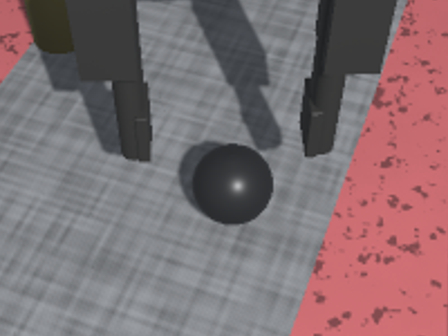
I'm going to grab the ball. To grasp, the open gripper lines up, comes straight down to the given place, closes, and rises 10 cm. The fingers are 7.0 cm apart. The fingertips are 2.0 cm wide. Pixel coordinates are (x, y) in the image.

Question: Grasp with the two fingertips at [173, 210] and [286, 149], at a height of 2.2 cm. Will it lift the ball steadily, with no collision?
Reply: Yes.
